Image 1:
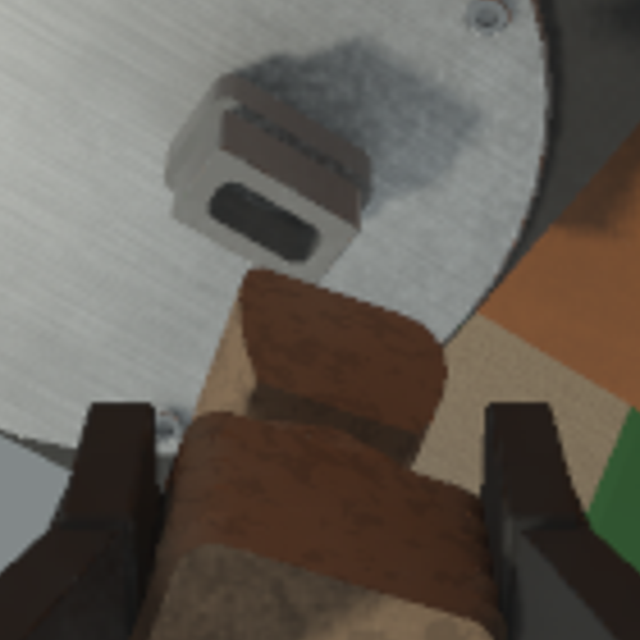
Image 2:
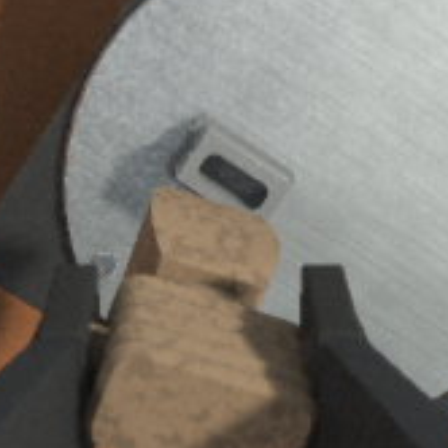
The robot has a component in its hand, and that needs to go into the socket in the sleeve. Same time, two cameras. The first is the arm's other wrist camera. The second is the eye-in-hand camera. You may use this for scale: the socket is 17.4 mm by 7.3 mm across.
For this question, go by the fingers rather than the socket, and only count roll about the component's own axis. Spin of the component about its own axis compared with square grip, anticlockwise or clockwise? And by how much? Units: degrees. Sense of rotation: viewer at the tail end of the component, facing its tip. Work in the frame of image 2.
20° clockwise

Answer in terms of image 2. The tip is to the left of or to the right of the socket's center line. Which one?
left

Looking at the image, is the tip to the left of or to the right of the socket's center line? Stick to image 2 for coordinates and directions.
left

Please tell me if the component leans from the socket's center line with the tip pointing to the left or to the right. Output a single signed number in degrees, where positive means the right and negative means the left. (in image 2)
+1

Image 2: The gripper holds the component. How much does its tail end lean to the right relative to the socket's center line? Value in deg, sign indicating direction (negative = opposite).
-1

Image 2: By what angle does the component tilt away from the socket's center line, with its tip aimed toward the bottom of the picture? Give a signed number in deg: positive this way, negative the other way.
-11

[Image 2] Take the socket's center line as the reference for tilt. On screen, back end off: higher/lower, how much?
Lower, 11°

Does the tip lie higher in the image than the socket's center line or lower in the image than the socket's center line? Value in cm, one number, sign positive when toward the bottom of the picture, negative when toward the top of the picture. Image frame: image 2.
+0.14

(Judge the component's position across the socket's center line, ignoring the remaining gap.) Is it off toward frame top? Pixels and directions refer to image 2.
No

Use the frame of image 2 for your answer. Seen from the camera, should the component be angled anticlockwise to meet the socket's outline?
No
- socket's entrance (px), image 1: [264, 223]
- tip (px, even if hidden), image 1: [318, 303]
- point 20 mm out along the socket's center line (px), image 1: [257, 299]
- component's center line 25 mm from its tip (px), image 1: [318, 382]
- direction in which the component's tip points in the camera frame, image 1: [0.00, -0.41, 0.91]
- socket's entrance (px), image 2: [233, 182]
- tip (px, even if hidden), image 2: [200, 207]
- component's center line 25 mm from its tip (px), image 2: [200, 256]
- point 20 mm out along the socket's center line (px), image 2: [237, 198]
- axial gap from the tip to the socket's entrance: 2.30 cm
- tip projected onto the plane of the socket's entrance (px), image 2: [198, 188]
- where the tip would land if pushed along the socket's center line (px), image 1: [322, 215]
